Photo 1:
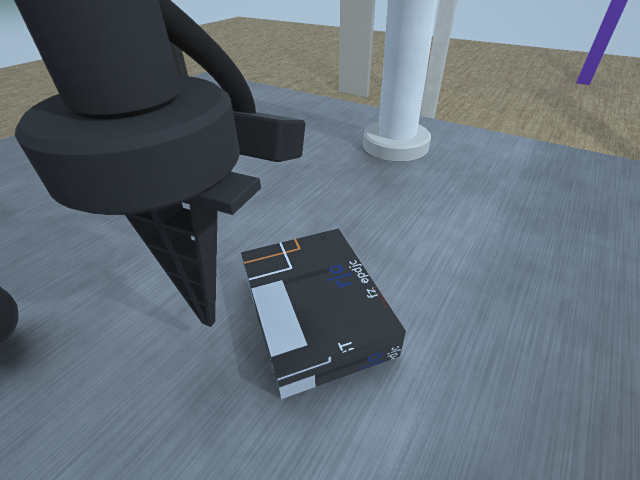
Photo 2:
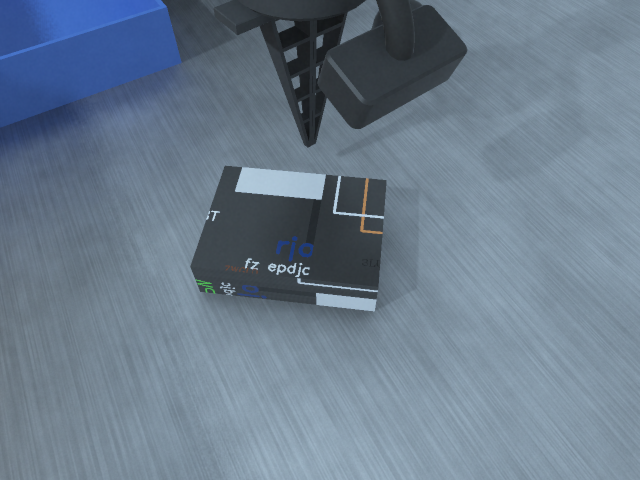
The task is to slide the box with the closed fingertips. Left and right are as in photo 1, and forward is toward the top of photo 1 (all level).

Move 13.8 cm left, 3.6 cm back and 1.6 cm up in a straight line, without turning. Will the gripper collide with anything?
No.
